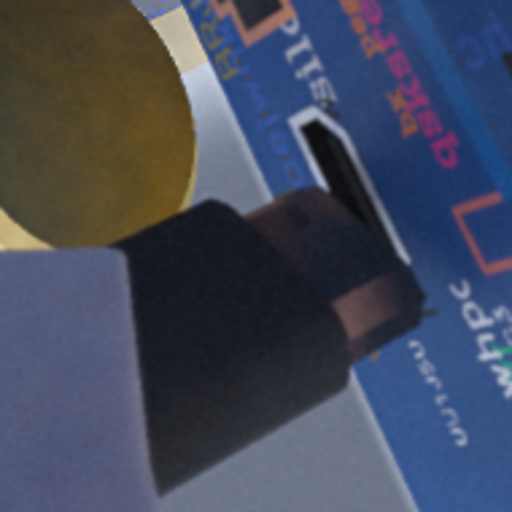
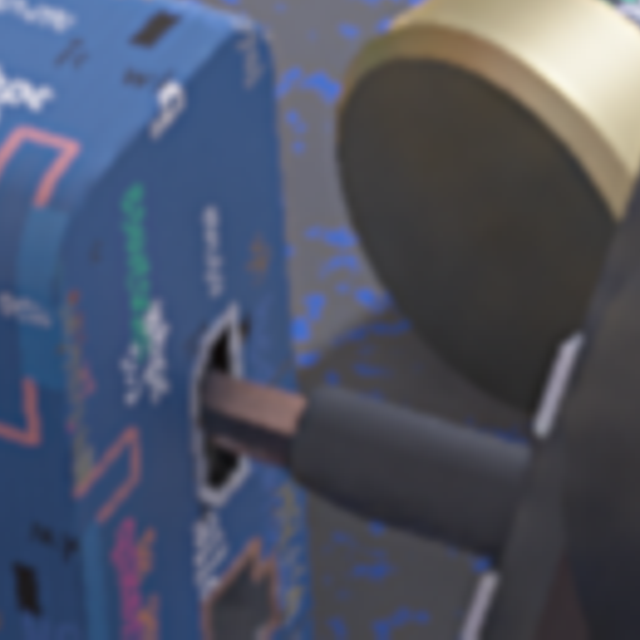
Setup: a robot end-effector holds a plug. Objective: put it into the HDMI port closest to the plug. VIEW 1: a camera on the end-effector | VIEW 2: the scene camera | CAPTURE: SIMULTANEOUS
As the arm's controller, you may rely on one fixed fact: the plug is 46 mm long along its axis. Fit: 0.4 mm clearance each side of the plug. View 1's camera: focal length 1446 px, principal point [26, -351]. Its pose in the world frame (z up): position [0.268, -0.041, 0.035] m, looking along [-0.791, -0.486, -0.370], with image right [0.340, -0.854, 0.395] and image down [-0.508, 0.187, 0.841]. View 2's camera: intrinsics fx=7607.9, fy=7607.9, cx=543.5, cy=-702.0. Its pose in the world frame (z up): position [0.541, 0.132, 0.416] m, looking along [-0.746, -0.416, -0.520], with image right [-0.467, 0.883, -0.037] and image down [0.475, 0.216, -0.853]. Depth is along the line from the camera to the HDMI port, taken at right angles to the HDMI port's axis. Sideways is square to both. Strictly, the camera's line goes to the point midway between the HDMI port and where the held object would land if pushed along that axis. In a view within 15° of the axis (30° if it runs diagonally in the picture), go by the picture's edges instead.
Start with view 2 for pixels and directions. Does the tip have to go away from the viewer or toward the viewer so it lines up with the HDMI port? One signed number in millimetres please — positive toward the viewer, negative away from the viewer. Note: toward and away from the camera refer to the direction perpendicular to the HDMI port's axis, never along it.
-3.6
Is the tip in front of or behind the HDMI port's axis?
in front
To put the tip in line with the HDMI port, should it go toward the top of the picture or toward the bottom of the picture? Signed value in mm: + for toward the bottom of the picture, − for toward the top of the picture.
0.2
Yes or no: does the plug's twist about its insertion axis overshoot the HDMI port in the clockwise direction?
No
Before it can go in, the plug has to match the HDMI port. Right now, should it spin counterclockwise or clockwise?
clockwise
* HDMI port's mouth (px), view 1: [354, 204]
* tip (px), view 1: [362, 243]
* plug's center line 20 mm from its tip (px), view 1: [161, 347]
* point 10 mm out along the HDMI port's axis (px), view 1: [262, 250]
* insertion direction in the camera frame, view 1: [0.85, -0.19, 0.49]
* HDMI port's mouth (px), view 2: [218, 415]
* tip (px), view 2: [230, 415]
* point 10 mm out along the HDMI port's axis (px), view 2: [331, 451]
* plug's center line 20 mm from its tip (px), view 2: [461, 489]
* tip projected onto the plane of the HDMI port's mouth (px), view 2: [200, 406]
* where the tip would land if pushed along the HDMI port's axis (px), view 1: [386, 230]
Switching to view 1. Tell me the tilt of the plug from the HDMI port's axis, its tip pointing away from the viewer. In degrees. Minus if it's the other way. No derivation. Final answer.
0
